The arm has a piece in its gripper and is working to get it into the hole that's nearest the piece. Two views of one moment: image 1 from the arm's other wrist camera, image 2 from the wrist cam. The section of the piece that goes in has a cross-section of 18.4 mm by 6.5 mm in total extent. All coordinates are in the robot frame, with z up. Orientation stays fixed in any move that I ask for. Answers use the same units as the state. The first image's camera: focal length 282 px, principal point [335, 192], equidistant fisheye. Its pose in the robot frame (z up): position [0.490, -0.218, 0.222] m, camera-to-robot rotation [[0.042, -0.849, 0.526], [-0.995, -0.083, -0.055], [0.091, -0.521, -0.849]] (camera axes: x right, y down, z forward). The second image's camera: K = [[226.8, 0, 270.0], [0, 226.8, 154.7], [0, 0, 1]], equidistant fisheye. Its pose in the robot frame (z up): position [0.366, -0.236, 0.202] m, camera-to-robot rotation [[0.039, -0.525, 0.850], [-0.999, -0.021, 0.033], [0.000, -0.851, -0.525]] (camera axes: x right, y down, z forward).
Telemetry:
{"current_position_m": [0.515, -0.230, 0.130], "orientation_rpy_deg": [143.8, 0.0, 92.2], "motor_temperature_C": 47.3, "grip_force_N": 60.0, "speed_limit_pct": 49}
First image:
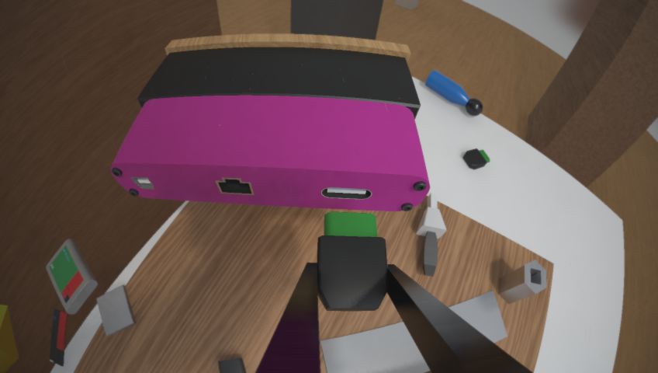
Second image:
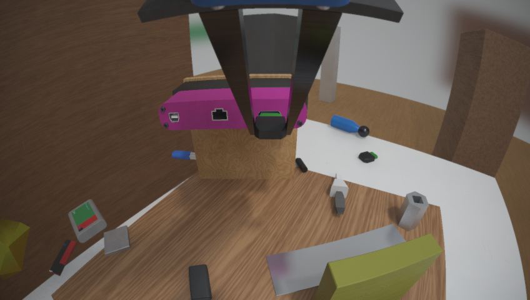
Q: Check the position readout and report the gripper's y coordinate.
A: -0.230
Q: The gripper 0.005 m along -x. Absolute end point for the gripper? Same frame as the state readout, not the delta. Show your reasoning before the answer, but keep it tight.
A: Now at [0.515, -0.230, 0.130]
Move by [-0.005, 0.000, 0.000]
x: 0.515 - 0.005 = 0.510
y: -0.230 + 0.000 = -0.230
z: 0.130 + 0.000 = 0.130
So: [0.510, -0.230, 0.130]
